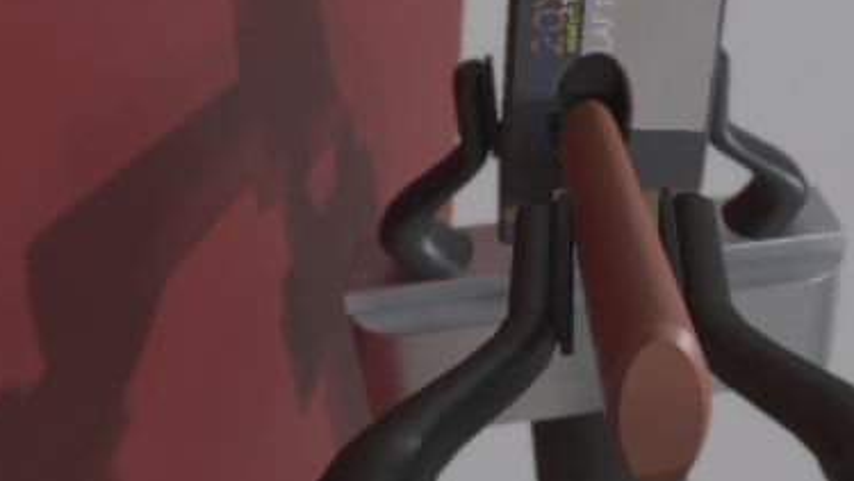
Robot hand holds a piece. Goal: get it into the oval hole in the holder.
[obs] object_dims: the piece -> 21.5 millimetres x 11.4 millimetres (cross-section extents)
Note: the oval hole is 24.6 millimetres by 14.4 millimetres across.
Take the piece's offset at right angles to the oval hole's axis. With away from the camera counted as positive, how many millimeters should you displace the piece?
-6.4 mm

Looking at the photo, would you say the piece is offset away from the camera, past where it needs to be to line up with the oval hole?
Yes

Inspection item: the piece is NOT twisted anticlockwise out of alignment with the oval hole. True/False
False

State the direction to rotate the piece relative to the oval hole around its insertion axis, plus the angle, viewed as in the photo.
clockwise, 8°

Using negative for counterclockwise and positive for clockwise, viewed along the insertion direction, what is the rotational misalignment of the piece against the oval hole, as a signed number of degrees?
-8°

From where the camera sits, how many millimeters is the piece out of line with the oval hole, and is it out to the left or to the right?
1.9 mm, to the left

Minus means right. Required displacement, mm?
-1.9 mm

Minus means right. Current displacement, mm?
1.9 mm
